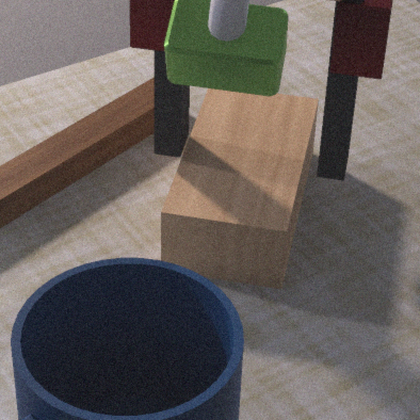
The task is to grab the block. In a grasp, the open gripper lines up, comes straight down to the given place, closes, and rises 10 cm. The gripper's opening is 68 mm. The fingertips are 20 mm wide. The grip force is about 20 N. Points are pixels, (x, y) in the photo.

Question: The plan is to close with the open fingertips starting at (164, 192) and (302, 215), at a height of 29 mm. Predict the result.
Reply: It's held firmly, and lifts cleanly.
